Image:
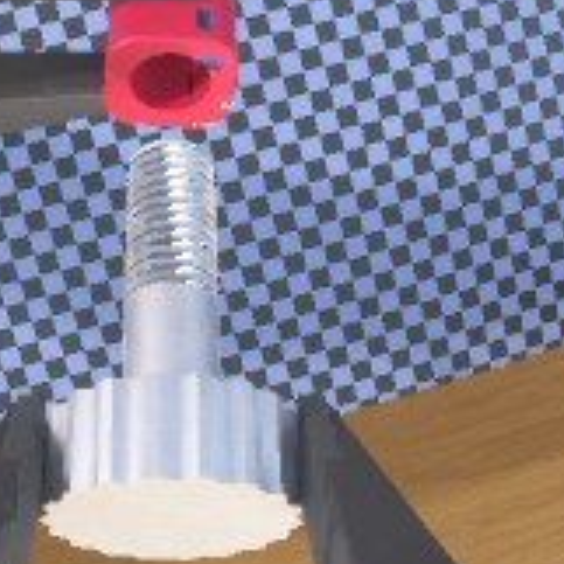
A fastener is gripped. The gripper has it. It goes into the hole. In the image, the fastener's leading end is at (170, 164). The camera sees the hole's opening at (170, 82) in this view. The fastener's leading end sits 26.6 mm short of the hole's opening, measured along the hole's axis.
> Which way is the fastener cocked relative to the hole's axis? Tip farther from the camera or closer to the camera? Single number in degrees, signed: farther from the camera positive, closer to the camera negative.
0
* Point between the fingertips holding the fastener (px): (171, 430)
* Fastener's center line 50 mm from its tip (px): (171, 357)
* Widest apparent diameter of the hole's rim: 82 px
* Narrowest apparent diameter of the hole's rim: 58 px
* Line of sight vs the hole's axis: 45°
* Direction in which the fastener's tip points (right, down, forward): [0.01, -0.79, 0.62]
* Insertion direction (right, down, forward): [0.01, -0.79, 0.62]
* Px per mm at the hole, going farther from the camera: 2.8
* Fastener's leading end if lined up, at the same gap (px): (170, 164)
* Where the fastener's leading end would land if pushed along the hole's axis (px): (170, 82)
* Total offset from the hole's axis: 0 mm
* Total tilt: 0°
